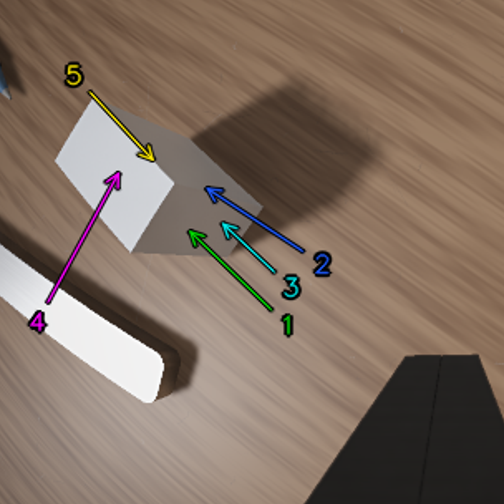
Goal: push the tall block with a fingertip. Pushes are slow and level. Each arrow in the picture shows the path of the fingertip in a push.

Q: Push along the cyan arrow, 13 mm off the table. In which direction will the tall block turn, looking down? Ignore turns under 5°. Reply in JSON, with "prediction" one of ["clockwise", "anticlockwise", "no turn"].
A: {"prediction": "no turn"}
